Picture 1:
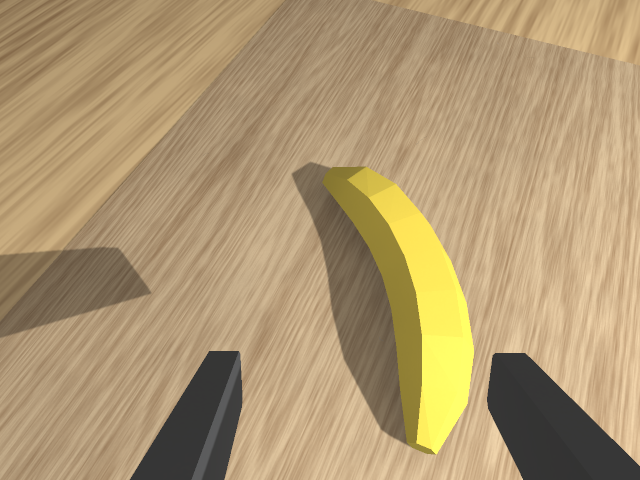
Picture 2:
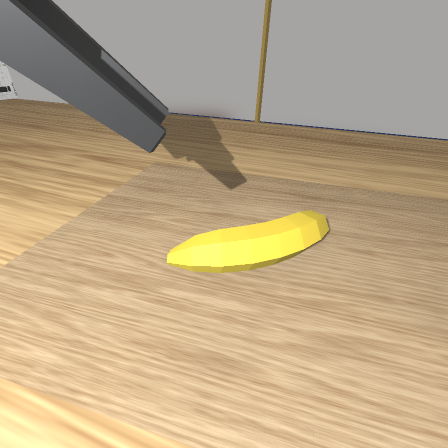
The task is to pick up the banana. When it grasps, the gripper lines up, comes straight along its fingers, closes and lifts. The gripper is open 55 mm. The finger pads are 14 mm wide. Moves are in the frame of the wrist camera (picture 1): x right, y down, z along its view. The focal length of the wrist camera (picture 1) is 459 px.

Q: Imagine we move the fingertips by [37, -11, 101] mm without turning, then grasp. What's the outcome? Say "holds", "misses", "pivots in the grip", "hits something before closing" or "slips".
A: holds

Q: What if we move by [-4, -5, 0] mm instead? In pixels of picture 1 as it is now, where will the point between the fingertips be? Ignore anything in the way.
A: [348, 353]

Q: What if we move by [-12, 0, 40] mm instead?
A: [313, 338]
